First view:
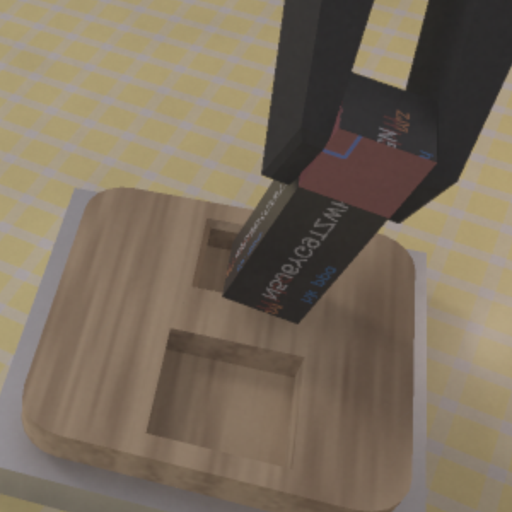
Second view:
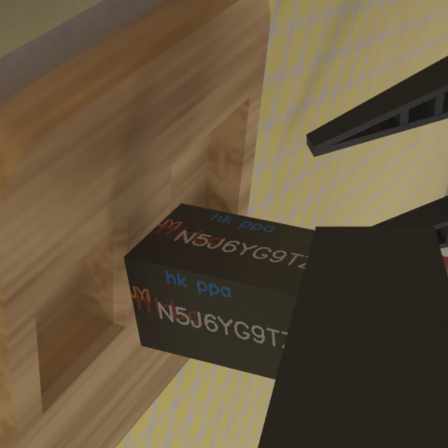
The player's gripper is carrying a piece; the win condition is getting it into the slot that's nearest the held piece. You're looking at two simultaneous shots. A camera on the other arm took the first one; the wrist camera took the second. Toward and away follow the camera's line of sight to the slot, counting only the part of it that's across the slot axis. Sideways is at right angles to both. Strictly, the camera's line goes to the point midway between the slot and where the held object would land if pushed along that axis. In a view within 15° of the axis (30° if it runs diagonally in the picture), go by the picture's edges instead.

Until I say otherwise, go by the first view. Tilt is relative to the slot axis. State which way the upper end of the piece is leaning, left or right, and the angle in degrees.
Right, 12 degrees

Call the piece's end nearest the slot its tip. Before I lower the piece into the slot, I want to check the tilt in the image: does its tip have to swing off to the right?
Yes

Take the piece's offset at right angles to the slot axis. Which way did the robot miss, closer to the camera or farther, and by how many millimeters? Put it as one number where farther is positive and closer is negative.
-11 mm

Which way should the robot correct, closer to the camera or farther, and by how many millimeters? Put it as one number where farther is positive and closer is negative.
+11 mm

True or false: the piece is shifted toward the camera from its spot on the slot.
True

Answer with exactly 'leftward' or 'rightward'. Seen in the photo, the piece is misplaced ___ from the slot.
rightward

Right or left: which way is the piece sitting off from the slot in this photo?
right

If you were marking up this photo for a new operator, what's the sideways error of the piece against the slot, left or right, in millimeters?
Right, 4 mm
